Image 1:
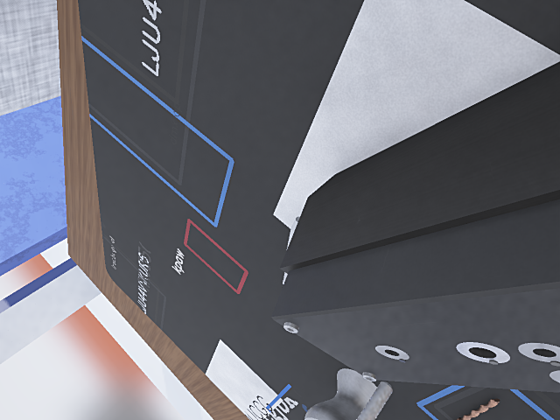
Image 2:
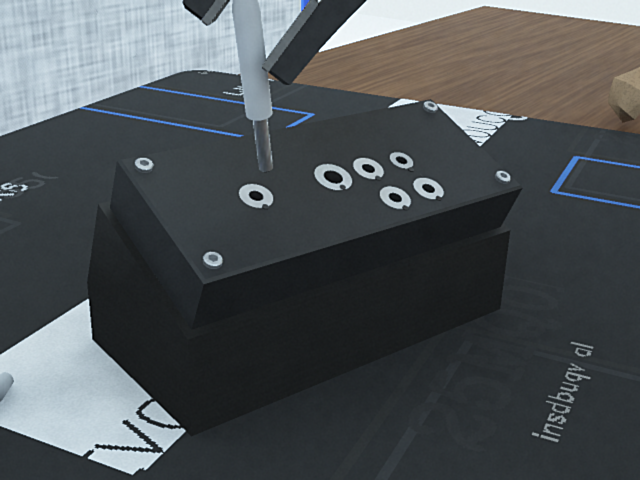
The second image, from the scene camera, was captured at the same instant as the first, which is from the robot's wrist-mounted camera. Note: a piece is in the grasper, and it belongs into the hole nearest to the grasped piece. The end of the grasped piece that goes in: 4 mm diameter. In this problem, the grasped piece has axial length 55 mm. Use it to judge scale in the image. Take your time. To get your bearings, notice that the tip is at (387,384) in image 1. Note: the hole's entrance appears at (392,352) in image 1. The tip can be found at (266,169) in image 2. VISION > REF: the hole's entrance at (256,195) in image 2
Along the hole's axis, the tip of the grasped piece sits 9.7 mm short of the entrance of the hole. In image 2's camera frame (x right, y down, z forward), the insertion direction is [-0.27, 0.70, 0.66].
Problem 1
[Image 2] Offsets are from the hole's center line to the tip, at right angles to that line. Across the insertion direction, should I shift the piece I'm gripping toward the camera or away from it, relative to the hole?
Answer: I should shift it toward the camera.
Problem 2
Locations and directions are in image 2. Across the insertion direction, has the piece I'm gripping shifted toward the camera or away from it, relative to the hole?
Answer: It has shifted away from the camera.
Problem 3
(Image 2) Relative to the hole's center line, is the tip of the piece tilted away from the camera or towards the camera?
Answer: Towards
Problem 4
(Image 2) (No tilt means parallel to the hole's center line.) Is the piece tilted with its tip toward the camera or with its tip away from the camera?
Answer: It's tilted 2° with its tip toward the camera.
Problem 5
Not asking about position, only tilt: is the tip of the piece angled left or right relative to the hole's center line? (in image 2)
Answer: Right
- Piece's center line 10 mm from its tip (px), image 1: (369,414)
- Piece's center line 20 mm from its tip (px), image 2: (258,107)
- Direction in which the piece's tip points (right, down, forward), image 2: [0.07, 0.79, 0.62]
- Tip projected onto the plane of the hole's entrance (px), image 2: (258,194)
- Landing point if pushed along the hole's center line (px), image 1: (394,352)
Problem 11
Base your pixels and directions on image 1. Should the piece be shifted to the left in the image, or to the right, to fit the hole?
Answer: It should be shifted to the left.
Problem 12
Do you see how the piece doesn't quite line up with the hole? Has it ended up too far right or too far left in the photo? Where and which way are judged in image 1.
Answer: It's ended up too far right.
